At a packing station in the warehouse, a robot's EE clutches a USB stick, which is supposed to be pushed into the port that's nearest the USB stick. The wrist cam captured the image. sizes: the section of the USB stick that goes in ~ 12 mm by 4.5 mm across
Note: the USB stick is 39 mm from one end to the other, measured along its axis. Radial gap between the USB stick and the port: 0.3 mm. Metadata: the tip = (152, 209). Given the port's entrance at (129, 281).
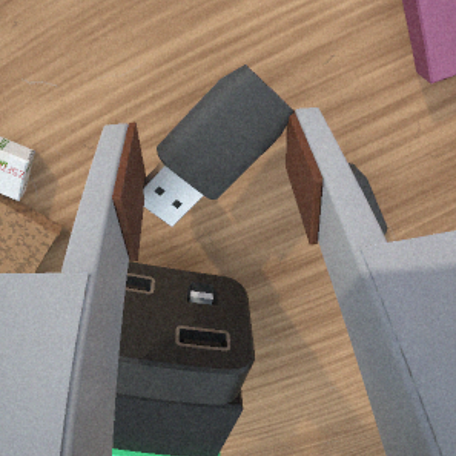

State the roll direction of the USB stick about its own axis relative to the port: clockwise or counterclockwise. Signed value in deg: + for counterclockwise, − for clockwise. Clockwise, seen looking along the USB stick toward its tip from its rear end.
+2

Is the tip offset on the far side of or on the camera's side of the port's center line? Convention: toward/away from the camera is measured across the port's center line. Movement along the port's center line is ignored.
Camera's side

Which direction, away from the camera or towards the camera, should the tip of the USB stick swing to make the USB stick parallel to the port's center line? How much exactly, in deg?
Away, 8°

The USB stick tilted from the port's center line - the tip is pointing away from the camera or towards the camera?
Towards

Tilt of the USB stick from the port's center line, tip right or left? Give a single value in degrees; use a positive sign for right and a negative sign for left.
-31
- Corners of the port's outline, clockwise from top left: (108, 271), (151, 279), (150, 292), (106, 284)
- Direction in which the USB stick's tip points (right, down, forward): [-0.69, 0.71, 0.14]
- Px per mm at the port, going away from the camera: 2.5
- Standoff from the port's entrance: 29.3 mm
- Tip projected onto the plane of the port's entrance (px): (139, 291)
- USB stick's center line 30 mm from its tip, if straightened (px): (174, 92)
